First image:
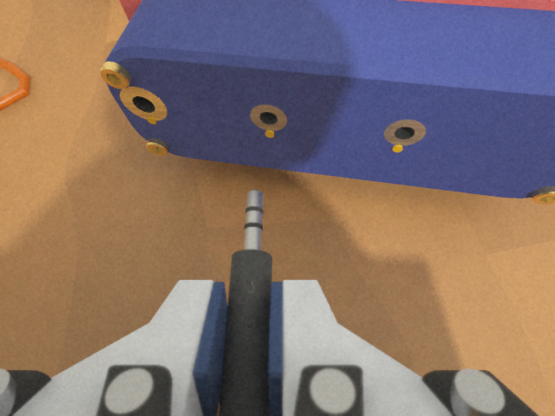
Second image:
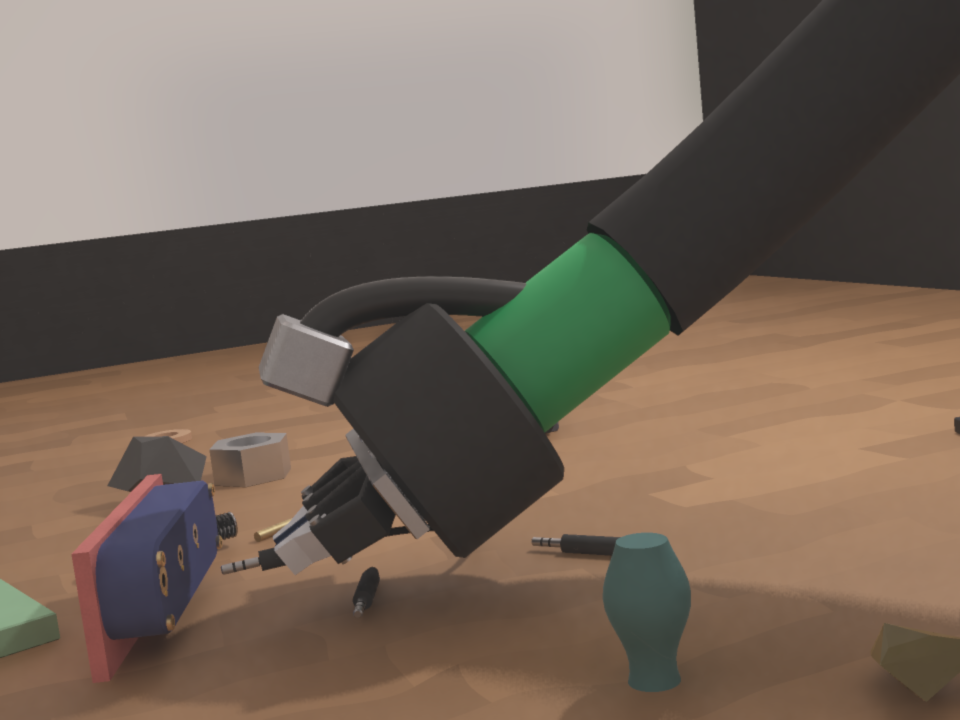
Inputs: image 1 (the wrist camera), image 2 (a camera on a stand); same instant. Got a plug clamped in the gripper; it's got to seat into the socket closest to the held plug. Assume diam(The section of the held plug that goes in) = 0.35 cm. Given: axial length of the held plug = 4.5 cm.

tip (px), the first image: (255, 193)
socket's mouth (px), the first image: (268, 118)
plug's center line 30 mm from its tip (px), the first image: (247, 354)
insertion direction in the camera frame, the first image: [0.17, -0.88, 0.45]
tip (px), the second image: (221, 570)
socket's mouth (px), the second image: (180, 555)
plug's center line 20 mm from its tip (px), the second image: (276, 557)
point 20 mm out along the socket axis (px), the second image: (236, 549)
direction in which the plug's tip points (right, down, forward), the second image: [-0.96, 0.21, -0.16]
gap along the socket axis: 14 mm
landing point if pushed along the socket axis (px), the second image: (182, 574)
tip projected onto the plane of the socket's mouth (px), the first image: (267, 139)

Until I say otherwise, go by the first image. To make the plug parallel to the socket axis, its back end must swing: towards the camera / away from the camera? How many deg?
away, 6.5°

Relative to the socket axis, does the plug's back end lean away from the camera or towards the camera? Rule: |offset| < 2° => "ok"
towards

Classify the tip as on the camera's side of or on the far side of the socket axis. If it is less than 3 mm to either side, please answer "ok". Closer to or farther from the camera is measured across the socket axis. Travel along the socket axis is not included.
far side

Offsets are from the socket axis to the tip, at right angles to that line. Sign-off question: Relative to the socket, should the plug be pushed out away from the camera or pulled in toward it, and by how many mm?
In toward the camera, 7 mm

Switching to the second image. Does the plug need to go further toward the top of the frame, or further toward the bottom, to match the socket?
Further toward the top

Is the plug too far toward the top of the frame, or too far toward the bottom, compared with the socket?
Too far toward the bottom

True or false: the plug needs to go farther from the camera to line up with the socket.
False
